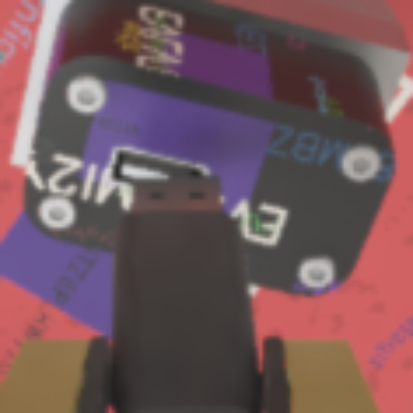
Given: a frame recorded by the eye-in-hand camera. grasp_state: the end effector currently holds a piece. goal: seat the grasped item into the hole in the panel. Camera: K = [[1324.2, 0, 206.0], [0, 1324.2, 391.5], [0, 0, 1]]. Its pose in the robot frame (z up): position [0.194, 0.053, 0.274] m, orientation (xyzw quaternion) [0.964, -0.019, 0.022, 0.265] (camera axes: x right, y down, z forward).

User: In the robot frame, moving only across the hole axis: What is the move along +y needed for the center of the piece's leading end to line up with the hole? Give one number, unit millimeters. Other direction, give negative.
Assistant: -1.6
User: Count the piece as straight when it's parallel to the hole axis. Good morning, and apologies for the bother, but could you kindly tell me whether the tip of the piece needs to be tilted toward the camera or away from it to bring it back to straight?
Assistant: Toward
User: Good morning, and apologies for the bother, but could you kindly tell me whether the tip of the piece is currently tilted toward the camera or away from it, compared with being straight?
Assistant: Away
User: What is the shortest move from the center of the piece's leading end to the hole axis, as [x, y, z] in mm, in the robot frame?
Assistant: [-2.6, -1.6, -0.3]
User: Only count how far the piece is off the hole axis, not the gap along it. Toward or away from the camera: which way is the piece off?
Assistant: Toward the camera
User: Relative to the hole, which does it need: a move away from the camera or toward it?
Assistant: away
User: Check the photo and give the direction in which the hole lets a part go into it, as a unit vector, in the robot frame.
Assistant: [0.04, 0.14, -0.99]
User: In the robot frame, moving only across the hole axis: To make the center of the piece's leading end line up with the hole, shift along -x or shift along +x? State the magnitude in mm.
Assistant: -x, 2.6 mm
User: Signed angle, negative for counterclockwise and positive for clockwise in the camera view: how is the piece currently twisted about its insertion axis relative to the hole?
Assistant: -16°
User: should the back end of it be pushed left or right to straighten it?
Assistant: left
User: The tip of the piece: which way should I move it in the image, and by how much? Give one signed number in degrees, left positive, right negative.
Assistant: -2°
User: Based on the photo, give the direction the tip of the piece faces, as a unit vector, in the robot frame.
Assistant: [0.01, 0.11, -0.99]
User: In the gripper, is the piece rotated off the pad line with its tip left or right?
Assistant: Left
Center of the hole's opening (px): (157, 174)
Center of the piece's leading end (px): (175, 190)
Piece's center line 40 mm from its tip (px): (185, 364)
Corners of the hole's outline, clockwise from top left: (117, 147), (206, 169), (196, 200), (108, 179)
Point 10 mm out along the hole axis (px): (156, 212)
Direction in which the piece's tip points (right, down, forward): [-0.05, -0.60, 0.80]
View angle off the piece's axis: 28°
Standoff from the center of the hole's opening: 7.2 mm
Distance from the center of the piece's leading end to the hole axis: 3.1 mm
